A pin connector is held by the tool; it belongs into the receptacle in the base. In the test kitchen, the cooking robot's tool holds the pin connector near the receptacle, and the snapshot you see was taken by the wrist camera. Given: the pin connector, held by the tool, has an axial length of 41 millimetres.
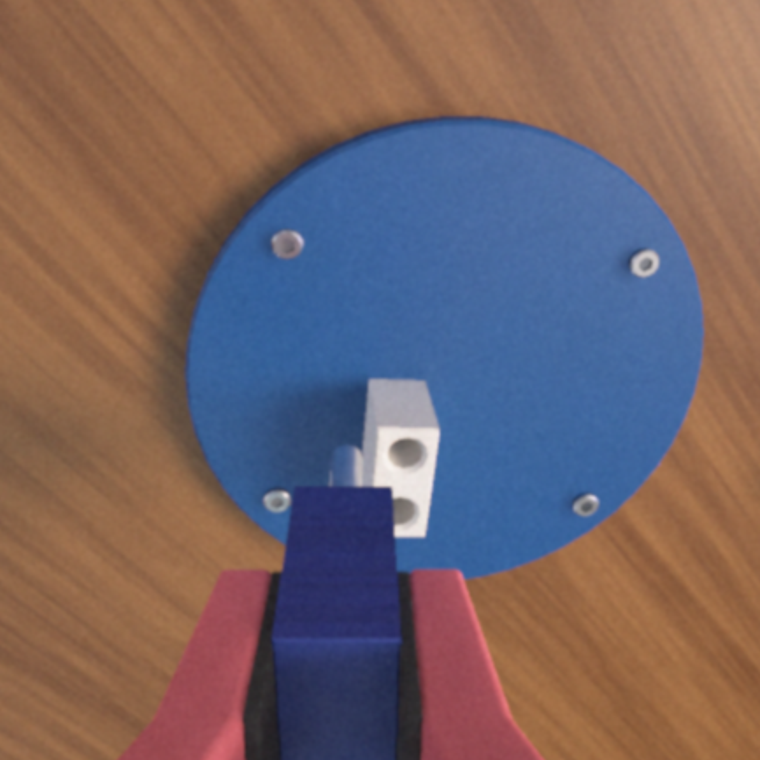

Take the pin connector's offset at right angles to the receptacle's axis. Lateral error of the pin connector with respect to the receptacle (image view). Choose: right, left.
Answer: Left

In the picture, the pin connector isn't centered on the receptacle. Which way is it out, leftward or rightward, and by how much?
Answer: Leftward, 9.0 mm

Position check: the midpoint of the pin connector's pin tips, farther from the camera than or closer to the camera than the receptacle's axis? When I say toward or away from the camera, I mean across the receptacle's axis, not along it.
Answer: Closer

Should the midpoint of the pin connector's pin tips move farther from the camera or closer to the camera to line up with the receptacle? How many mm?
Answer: Farther, 4.6 mm

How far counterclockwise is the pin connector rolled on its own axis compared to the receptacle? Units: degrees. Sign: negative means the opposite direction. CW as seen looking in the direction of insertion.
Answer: +4

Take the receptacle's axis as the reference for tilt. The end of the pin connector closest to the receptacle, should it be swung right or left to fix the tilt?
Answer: It should be swung left.

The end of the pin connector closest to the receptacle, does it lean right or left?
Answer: It leans right.

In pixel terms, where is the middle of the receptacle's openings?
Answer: [401, 485]

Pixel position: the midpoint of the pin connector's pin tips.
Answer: [347, 489]

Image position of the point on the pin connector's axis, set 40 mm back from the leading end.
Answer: [338, 721]

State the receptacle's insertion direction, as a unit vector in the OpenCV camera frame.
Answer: [-0.08, -0.39, 0.92]

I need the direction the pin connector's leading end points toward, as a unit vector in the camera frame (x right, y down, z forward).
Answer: [-0.01, -0.38, 0.92]

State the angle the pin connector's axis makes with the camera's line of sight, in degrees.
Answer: 37 degrees

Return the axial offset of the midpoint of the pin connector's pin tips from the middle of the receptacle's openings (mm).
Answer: 4.8 mm

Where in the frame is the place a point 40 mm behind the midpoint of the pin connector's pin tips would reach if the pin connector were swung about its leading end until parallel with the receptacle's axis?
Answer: [365, 722]

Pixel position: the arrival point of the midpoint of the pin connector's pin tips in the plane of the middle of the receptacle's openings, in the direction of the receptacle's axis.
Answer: [345, 470]

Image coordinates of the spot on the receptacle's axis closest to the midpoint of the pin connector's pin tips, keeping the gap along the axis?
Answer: [405, 504]
